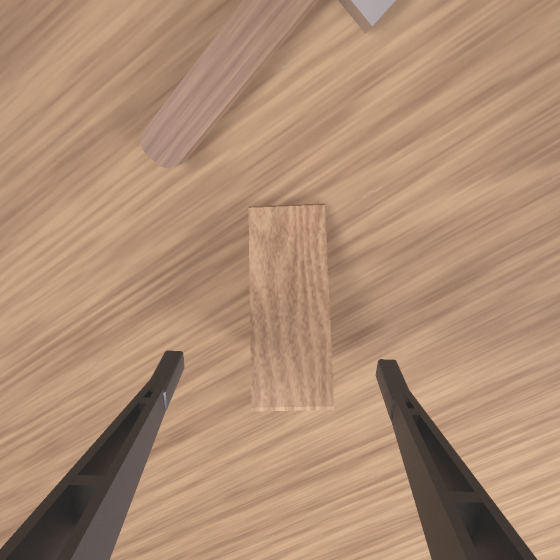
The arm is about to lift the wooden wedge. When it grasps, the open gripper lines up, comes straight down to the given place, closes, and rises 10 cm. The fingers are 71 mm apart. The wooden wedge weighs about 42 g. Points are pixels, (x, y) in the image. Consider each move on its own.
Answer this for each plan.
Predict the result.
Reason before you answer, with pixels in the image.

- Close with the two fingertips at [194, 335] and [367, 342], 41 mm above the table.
Way in: clear.
Between the pads: nothing. They close 7 mm short of it.
Answer: The fingers miss it, and close on air.

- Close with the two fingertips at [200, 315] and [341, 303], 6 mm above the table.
Way in: clear.
The fingers overlap it by 29 mm from their tips.
Width at the pads: 34 mm
Once gripped, the pads press on it head-on.
Weight: about 42 g
Center of mass: [290, 317], 1 mm horizontally from the middle of where it's gripped
The pads can hold that.
Answer: It's held firmly, and lifts cleanly.

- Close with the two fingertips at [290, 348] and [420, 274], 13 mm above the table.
Way in: a finger hits the wooden wedge at [283, 407].
Answer: A finger hits the wooden wedge on the way in.

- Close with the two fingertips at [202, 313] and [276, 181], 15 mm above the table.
Way in: clear.
Between the pads: nothing. They close 4 mm to the side of it.
Answer: The fingers miss it, and close on air.
